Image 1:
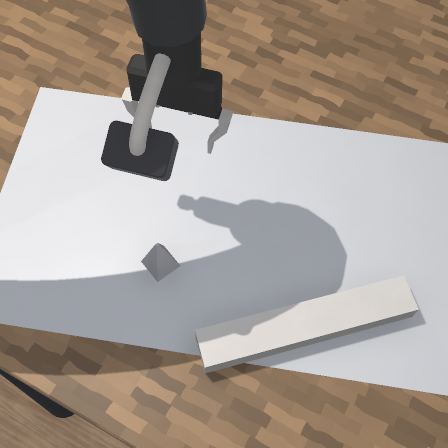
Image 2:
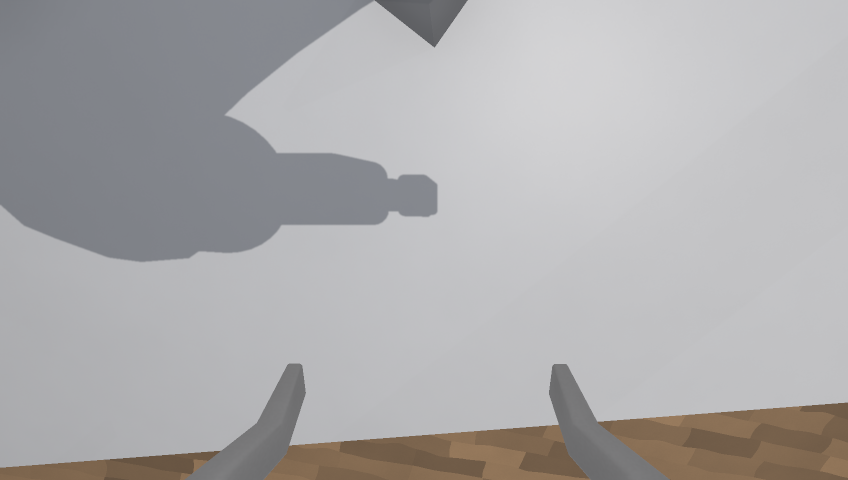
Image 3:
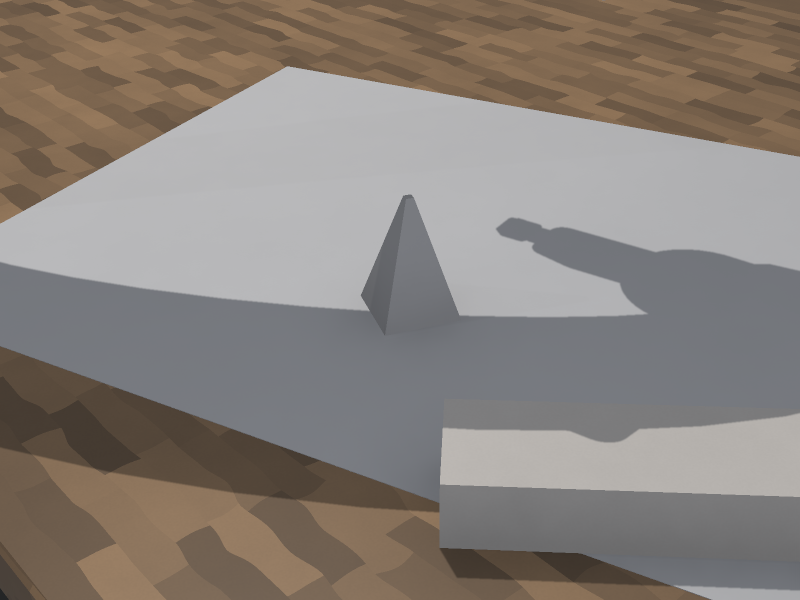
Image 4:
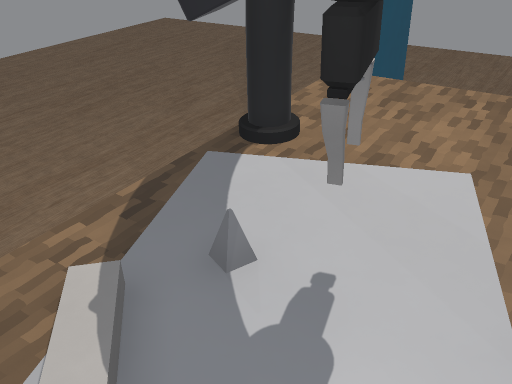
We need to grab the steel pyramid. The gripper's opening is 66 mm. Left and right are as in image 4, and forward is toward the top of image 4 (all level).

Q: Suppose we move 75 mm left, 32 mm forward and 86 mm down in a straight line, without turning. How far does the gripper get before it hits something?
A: All the way
